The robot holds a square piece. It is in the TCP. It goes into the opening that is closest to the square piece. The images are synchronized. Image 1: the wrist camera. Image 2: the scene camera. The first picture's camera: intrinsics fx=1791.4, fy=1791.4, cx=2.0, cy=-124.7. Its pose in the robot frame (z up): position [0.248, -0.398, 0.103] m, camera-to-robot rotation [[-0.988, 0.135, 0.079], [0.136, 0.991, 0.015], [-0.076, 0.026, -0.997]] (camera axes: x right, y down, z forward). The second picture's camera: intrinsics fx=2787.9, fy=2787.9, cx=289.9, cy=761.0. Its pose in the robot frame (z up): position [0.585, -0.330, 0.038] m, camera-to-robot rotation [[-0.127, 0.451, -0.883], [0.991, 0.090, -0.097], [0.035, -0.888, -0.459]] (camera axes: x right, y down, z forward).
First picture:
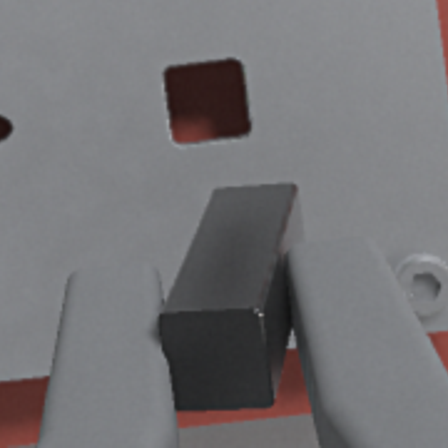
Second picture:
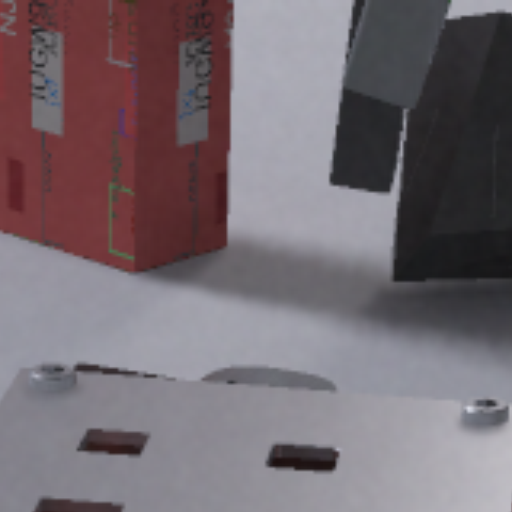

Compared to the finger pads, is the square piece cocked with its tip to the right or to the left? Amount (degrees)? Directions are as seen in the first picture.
right, 11°
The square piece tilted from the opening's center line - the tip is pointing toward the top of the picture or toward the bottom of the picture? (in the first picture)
up
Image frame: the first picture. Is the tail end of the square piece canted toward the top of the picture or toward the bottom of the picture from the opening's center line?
down
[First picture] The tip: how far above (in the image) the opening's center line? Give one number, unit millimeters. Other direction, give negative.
-5.4
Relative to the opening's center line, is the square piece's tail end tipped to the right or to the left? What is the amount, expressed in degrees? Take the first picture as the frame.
left, 10°
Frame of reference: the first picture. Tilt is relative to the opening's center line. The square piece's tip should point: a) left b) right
a
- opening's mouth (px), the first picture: [207, 102]
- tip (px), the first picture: [259, 226]
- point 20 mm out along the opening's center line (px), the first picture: [214, 133]
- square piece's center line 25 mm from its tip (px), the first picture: [222, 338]
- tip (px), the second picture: [362, 176]
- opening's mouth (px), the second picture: [303, 457]
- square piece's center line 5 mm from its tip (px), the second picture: [368, 140]
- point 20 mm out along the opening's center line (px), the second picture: [309, 310]
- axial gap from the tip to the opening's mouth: 37.0 mm
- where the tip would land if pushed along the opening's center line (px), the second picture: [349, 453]
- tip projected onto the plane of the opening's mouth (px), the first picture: [237, 151]
